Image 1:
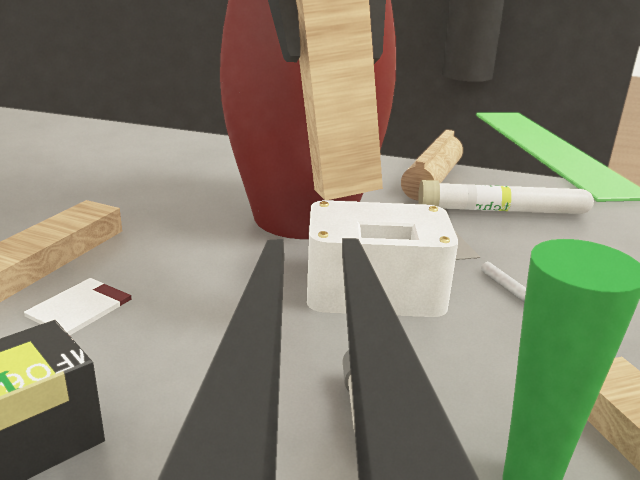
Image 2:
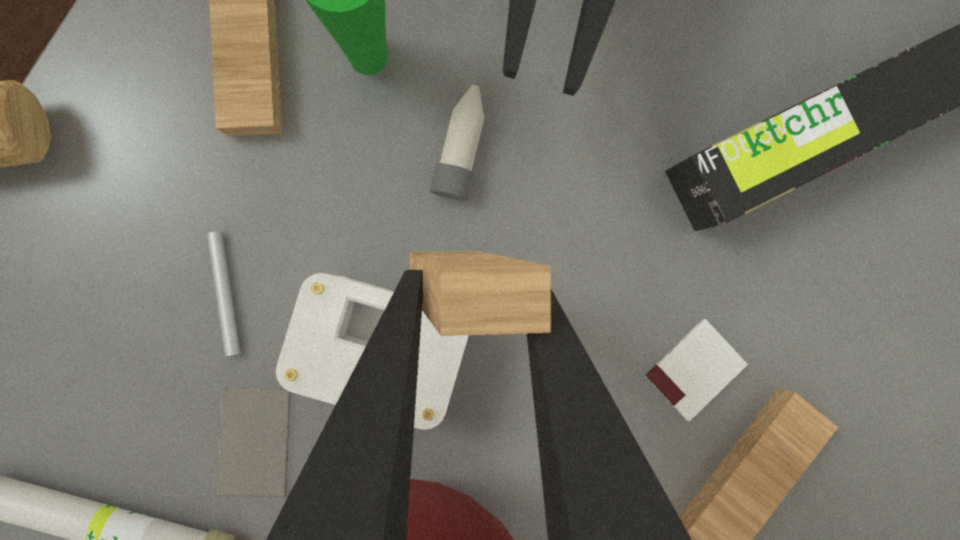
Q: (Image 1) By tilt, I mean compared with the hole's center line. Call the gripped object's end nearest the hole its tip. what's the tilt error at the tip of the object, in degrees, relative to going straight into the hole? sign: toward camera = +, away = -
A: +2°
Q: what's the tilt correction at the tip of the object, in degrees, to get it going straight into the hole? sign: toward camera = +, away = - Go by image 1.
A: -2°
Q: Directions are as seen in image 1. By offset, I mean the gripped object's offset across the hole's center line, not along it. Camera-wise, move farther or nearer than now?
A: Farther
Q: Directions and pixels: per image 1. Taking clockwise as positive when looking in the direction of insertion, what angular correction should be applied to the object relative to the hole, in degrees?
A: 17°
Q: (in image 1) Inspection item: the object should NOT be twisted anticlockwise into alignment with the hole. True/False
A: True
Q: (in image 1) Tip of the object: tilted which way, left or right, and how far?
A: 9° to the right
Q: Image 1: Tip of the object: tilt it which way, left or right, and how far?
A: 9° to the left
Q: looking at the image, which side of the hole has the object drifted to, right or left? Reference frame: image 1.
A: left
